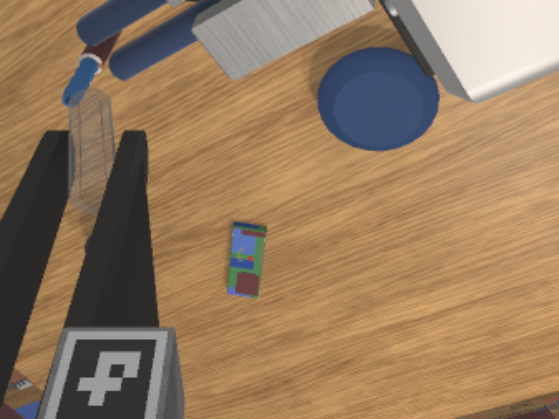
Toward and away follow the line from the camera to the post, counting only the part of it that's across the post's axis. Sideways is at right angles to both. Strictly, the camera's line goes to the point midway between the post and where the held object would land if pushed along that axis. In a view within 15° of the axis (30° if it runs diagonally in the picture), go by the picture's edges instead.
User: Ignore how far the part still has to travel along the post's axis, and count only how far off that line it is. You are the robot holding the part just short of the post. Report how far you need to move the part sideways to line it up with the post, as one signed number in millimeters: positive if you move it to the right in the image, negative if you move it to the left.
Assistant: -4.7 mm
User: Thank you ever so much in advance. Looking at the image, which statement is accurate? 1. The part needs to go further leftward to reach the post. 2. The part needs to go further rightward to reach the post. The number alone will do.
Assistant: 1
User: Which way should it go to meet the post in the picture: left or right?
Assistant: Left
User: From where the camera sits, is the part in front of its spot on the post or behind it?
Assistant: in front
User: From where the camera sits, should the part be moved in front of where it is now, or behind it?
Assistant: behind
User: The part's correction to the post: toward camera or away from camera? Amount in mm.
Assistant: Away from camera, 3.2 mm.
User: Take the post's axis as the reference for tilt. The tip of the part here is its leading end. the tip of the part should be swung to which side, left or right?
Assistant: right
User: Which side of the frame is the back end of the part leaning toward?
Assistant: Right
